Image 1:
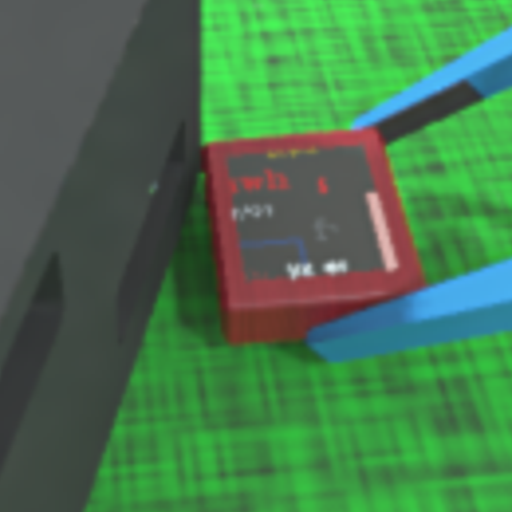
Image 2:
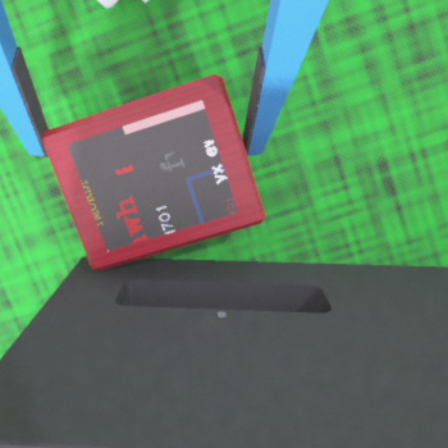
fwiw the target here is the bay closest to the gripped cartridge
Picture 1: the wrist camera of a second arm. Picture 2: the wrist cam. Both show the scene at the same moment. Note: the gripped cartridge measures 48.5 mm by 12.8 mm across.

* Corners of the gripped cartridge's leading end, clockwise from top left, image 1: [200, 147], [221, 307], [222, 339], [202, 179]
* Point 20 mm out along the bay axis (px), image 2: [222, 216]
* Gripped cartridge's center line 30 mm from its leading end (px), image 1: [354, 226]
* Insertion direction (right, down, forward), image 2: [0.00, 0.98, 0.17]
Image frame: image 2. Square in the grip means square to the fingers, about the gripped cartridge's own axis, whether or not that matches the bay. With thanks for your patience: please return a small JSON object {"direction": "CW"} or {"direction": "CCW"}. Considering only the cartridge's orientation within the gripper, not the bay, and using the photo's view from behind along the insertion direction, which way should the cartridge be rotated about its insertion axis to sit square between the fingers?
{"direction": "CCW"}
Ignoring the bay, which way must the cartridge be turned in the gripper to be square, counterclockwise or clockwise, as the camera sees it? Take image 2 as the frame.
It must be turned counterclockwise in the gripper.
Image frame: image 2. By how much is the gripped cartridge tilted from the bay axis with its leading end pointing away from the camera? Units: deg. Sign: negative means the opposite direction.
1
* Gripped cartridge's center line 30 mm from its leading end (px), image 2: [143, 137]
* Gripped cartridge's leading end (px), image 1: [211, 238]
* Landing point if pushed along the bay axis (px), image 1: [169, 231]
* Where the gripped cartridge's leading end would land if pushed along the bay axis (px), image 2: [179, 272]
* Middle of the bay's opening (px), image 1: [153, 226]
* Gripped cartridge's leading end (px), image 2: [179, 241]
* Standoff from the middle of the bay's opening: 9.1 mm
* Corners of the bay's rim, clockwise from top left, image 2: [125, 279], [320, 285], [334, 313], [112, 305]
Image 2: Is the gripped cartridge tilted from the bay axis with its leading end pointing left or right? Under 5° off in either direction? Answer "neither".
Right
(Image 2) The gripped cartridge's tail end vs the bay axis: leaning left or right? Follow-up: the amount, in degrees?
Left, 18°
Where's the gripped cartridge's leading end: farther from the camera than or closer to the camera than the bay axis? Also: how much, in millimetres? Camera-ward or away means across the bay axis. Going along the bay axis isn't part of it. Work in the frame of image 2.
Farther, 13.6 mm
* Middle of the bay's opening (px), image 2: [221, 294]
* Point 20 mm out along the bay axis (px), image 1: [254, 243]
